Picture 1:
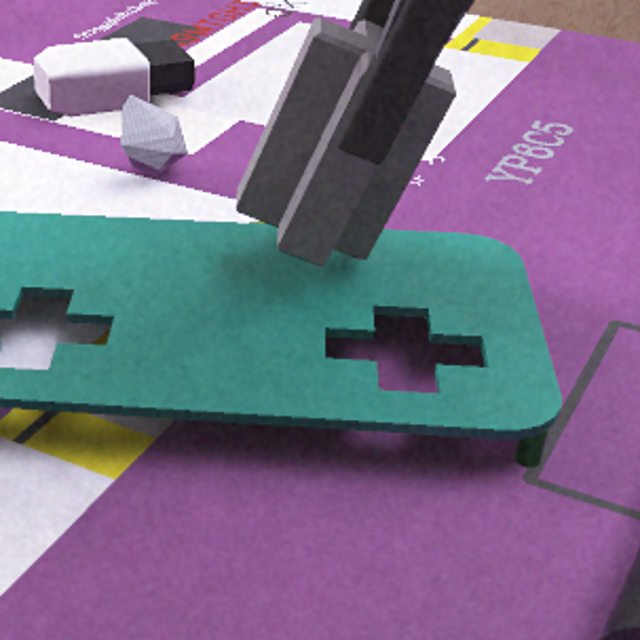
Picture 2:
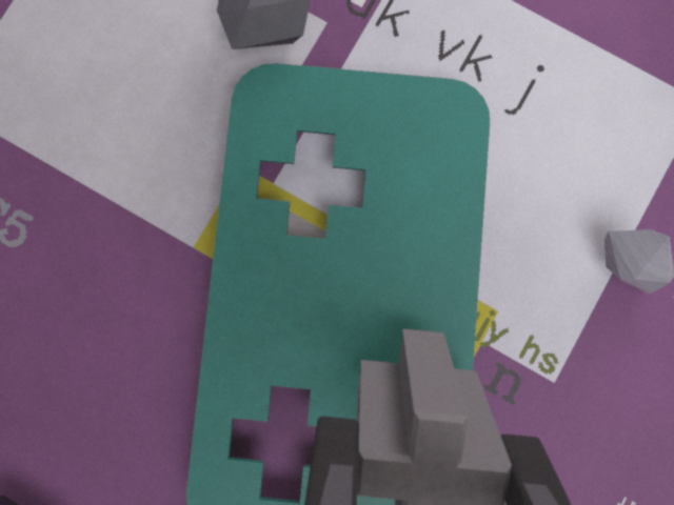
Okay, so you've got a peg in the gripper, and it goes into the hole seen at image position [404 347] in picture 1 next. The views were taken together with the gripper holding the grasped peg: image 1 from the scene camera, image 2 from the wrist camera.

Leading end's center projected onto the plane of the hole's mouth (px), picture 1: [297, 259]
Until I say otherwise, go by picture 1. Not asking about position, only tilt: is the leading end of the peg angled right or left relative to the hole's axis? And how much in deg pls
Left, 20°
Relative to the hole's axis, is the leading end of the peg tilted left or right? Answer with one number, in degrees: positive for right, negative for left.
-20
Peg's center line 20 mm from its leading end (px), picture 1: [337, 151]
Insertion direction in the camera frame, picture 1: [0.00, 0.81, 0.59]
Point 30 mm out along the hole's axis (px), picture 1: [423, 215]
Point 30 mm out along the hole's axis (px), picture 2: [272, 475]
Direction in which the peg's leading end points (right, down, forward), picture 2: [0.04, -0.25, 0.97]
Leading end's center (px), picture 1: [299, 227]
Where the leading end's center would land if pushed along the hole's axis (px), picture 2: [412, 377]
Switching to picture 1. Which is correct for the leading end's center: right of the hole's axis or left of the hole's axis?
Left
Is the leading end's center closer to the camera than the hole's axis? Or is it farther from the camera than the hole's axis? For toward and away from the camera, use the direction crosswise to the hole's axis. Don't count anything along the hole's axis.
Farther
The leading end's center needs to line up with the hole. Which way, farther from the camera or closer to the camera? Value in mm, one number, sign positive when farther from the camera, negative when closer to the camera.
-34.0
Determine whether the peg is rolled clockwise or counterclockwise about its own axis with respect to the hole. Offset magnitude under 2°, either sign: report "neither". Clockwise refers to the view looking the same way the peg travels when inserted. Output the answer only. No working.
neither
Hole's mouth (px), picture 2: [285, 444]
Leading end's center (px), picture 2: [416, 381]
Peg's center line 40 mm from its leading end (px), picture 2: [430, 472]
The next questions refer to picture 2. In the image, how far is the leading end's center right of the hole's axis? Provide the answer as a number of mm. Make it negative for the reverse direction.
37.7
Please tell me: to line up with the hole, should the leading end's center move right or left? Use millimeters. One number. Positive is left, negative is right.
37.7
